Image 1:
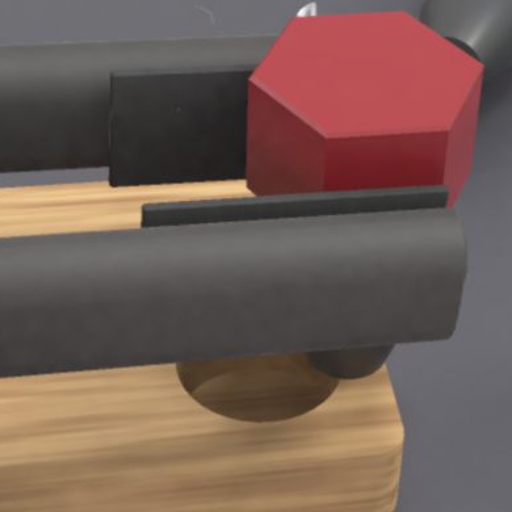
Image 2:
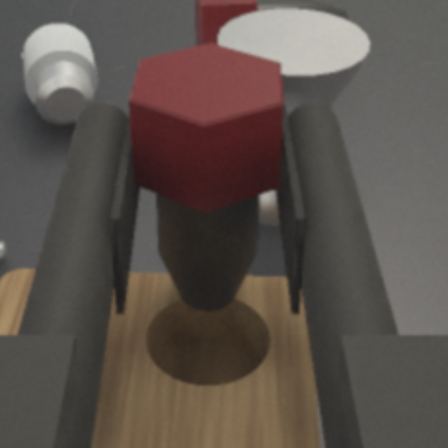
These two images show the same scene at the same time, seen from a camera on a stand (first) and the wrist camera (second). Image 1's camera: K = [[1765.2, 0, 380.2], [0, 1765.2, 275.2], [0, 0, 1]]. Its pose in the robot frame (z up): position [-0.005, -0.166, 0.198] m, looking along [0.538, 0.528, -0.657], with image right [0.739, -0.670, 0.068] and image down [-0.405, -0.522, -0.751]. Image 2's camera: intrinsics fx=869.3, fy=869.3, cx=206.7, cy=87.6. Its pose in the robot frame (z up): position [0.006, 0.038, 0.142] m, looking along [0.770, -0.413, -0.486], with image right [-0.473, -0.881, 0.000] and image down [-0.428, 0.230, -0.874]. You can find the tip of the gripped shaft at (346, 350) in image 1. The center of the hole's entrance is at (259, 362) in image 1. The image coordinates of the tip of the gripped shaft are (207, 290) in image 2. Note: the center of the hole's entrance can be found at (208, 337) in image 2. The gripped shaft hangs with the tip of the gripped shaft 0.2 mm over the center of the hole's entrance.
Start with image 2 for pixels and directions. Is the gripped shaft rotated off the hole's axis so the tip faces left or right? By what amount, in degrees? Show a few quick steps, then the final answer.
Tip at (207, 290)
50 mm back along its center line: (208, 84)
If it were straight, that would be at (208, 84)
The difference has a component of 0.0 px right
At about 5.42 px/mm, that's 0.0 / 5.42 = 0.0 mm
Its top leans asin(0.0 / 50) = 0° that way
Answer: 0°
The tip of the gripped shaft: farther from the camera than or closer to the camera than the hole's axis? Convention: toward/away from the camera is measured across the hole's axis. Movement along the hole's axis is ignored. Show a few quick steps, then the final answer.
Image 2: tip at (207, 290), hole at (208, 337)
Image 1: tip at (346, 350), hole at (259, 362)
Let g be the gap along the axis, d the offset away from image 2's camera, and s the offset to the right in image 2
s ≈ 0.0 mm
In image 2 it looks 9.5 mm out along the axis: 0.71 g + 0.71 d = 9.5
In image 1 it looks 12.9 mm across the axis (right is positive): 0.98 d + 0.21 s = 12.9
Solving: g = 0.2 mm, d = 13.2 mm
Answer: farther
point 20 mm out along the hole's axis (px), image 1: (262, 260)
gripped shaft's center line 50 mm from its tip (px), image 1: (367, 76)
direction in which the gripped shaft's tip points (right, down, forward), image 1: [-0.07, 0.75, 0.66]
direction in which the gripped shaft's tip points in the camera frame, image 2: [0.00, 0.87, 0.49]
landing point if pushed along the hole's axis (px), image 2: (207, 291)
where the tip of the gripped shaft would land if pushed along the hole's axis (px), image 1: (346, 351)
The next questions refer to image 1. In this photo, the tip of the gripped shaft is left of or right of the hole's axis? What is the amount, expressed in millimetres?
right, 12.8 mm
